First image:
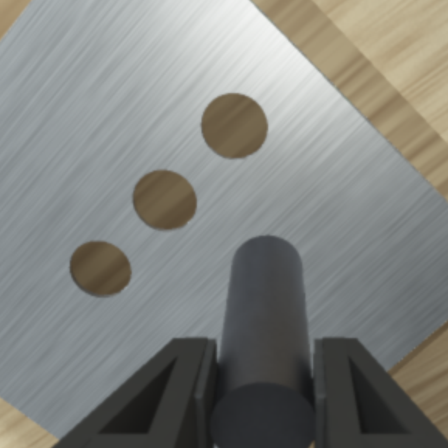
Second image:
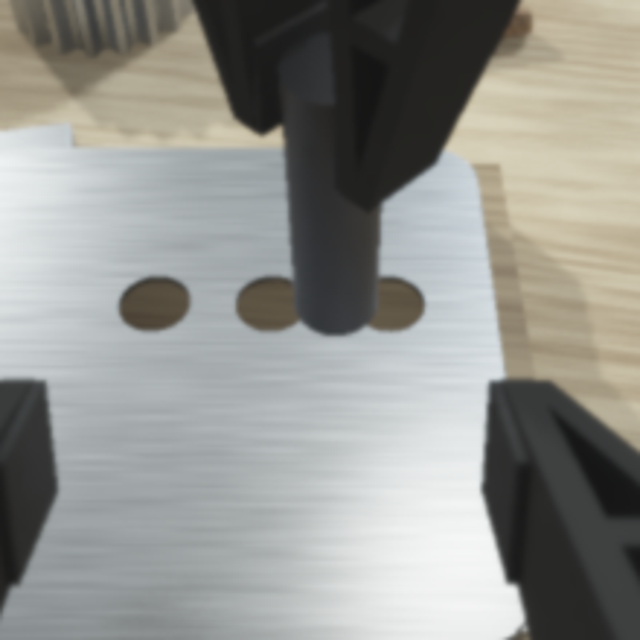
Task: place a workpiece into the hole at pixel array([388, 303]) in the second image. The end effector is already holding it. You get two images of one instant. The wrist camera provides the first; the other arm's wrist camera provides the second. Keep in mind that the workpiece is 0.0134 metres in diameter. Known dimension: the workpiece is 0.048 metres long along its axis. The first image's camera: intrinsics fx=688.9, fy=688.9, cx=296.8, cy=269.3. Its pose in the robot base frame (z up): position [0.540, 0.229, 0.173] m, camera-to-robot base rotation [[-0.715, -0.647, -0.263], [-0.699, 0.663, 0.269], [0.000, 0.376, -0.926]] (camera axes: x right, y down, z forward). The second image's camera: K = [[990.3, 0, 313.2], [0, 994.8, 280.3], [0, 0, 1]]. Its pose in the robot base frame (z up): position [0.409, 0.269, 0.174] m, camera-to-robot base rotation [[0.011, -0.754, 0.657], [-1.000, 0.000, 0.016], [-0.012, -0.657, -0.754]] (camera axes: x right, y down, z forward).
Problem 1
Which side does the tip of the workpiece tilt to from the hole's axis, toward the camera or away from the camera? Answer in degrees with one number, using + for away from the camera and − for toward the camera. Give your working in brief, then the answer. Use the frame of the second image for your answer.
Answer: If it were straight, the workpiece would be seen about 40° from end-on
It's seen about 37° from end-on
Its rear end leans 40 - 37 = 3° toward the camera, so its tip points away from the camera
Final answer: 3

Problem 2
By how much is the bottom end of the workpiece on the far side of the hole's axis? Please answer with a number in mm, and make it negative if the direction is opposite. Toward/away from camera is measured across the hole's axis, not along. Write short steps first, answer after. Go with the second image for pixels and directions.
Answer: Tip at [335, 301], hole at [388, 303]
Gap along the axis ≈ 25.1 mm
Pushed straight in, it lands at [335, 392]
Its miss has a component of 91.1 px toward the camera
Scale that way ≈ 4.31 px/mm
Offset = 91.1 / 4.31 = 21.1 mm
Final answer: -21.1
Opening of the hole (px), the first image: [234, 127]
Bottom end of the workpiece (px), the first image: [266, 268]
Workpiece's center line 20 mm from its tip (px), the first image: [265, 319]
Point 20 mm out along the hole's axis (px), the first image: [225, 147]
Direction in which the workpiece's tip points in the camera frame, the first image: [-0.03, -0.42, 0.91]
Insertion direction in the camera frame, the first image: [0.00, -0.38, 0.93]
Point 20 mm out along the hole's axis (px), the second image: [393, 230]
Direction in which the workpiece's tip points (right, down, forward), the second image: [0.03, 0.61, 0.79]
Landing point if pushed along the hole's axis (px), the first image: [271, 225]

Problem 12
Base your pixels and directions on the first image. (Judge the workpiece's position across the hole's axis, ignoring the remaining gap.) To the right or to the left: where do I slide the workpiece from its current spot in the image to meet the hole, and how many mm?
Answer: To the left, 7.5 mm

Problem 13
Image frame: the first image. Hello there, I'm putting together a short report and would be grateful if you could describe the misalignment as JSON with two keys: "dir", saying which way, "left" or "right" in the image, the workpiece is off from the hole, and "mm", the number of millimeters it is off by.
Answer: {"dir": "right", "mm": 7.5}
